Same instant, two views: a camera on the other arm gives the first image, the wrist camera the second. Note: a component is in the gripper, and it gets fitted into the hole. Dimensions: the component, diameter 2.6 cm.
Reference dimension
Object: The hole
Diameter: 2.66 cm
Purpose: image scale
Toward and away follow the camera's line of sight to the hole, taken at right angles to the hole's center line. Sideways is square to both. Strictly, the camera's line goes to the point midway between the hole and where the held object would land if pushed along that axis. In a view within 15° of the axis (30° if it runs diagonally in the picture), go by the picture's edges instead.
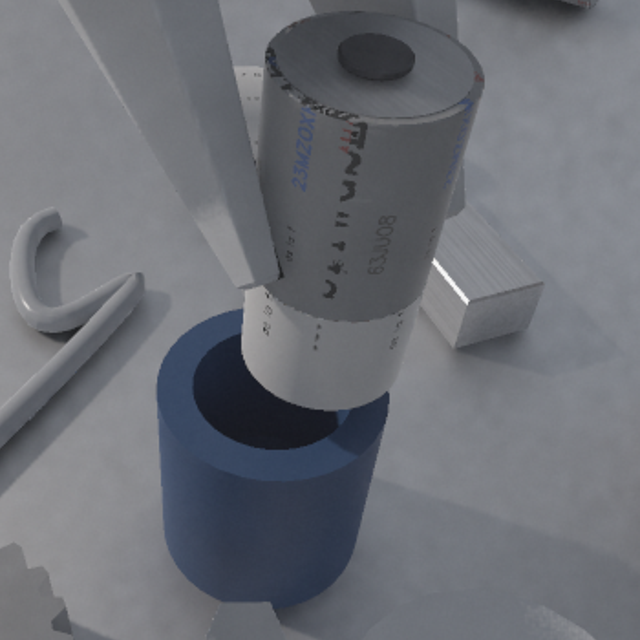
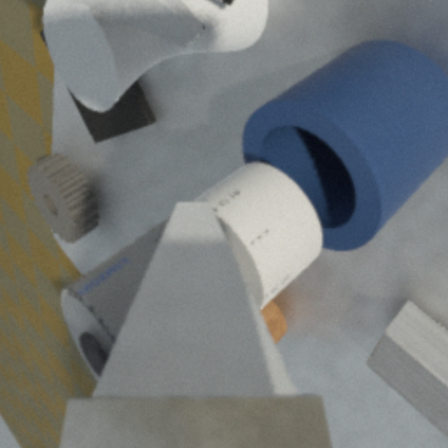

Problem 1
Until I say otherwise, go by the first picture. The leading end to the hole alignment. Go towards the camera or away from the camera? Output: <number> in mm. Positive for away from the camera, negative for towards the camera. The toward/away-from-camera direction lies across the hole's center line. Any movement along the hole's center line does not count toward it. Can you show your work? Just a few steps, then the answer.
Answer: The first picture: leading end at (321, 348), hole at (273, 385)
The second picture: leading end at (276, 212), hole at (304, 177)
Let g be the gap along the axis, d the offset away from the first picture's camera, and s the offset to the right in the first picture
s ≈ 7.1 mm
In the first picture it looks 6.7 mm out along the axis: 0.67 g + 0.74 d - 0.03 s = 6.7
In the second picture it looks 1.9 mm across the axis (down is positive): 0.99 d - 0.14 s = 1.9
Solving: g = 7.1 mm, d = 2.9 mm
So: -2.9
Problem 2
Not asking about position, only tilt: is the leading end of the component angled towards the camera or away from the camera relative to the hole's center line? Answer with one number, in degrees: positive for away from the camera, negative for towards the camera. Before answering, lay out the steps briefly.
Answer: Leading end at (321, 348)
50 mm back along its center line: (375, 61)
If it were straight, that would be at (365, 54)
The difference has a component of 5.5 px towards the camera
At about 4.05 px/mm, that's 5.5 / 4.05 = 1.4 mm
Its back end leans asin(1.4 / 50) = 2° that way, so its leading end points away from the camera
So: 2
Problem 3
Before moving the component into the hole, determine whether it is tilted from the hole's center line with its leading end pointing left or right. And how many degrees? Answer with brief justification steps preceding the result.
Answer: Leading end at (321, 348)
50 mm back along its center line: (375, 61)
If it were straight, that would be at (365, 54)
The difference has a component of 10.1 px right
At about 8.5 px/mm, that's 10.1 / 8.5 = 1.2 mm
Its back end leans asin(1.2 / 50) = 1° that way, so its leading end points left
So: 1 degree left
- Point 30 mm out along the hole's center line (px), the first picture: (286, 242)
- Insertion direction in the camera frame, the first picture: [-0.04, 0.68, 0.73]
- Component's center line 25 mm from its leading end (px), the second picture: (198, 274)
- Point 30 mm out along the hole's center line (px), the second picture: (216, 251)
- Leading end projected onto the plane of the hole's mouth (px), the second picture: (295, 196)
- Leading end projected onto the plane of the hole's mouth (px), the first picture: (317, 378)
